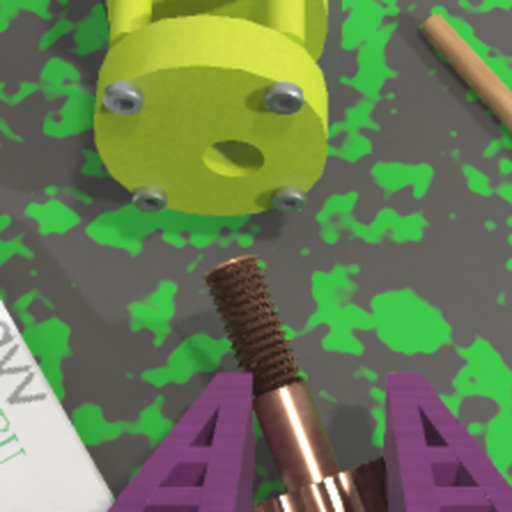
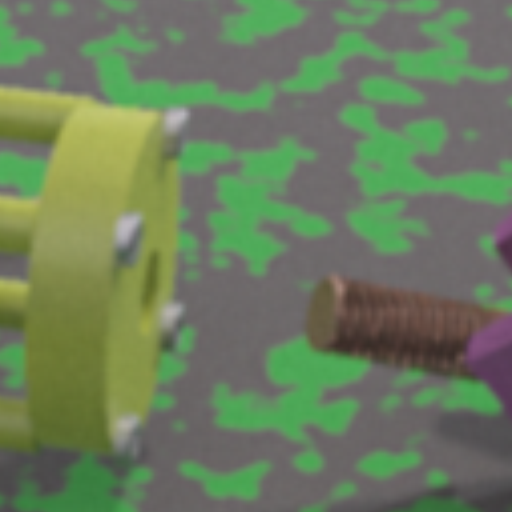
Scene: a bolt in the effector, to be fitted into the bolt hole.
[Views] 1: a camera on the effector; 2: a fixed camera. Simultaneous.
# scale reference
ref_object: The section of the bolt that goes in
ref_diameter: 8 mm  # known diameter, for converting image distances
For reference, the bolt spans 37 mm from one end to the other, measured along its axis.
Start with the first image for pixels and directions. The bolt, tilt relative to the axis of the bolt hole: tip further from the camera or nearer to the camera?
Nearer
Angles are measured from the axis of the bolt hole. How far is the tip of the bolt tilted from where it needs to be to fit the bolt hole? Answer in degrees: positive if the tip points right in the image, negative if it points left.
-23°
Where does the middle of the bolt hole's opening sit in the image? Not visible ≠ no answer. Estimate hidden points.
(233, 158)
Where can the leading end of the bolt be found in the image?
(230, 265)
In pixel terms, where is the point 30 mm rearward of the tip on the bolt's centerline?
(312, 479)
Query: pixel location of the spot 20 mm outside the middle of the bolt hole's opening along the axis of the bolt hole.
(229, 287)
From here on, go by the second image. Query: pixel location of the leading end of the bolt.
(320, 313)
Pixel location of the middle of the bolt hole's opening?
(150, 291)
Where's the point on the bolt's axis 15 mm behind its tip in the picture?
(461, 340)
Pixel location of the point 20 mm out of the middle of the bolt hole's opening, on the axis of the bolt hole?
(354, 317)
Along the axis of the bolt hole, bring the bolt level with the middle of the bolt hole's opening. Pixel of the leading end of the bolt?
(150, 291)
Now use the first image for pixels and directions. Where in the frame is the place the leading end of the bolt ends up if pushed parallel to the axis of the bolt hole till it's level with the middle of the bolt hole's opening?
(234, 158)
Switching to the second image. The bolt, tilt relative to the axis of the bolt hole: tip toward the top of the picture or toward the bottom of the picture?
Up
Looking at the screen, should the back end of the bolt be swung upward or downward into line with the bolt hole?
upward
